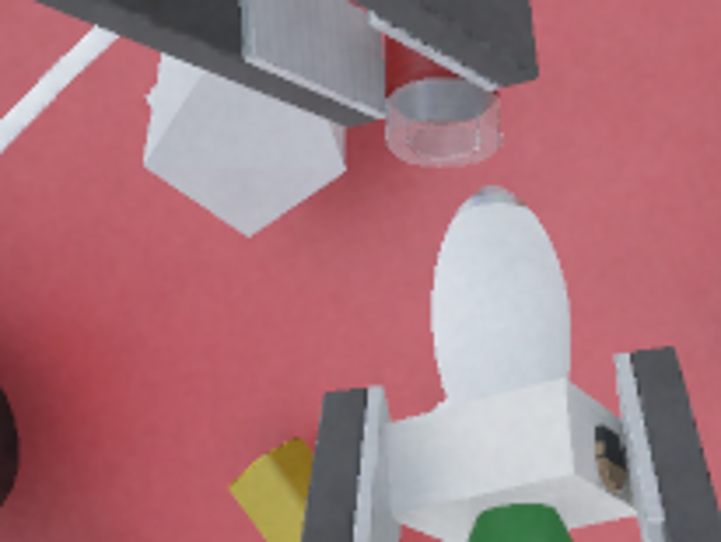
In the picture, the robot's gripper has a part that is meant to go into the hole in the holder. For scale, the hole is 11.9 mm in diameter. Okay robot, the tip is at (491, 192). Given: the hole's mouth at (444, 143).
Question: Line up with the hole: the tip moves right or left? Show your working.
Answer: Tip at (491, 192), hole at (444, 143)
Gap along the axis ≈ 9.3 mm
Pushed straight in, it lands at (488, 141)
Its miss has a component of 44.4 px right
Scale that way ≈ 6.01 px/mm
Offset = 44.4 / 6.01 = 7.4 mm
Answer: left

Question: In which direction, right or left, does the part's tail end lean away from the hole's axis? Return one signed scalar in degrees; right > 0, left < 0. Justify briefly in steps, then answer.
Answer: Tip at (491, 192)
50 mm back along its center line: (514, 484)
If it were straight, that would be at (506, 495)
The difference has a component of 7.5 px right
At about 6.65 px/mm, that's 7.5 / 6.65 = 1.1 mm
Its tail end leans asin(1.1 / 50) = 1° that way, so its tip points left
Answer: 1

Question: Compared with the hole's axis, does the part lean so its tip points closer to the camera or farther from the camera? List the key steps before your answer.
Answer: If it were straight, the part would be seen about 67° from end-on
It's seen about 59° from end-on
Its tail end leans 67 - 59 = 8° closer to the camera, so its tip points farther from the camera
Answer: farther
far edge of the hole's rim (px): (445, 158)
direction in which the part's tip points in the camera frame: [-0.09, -0.90, 0.42]
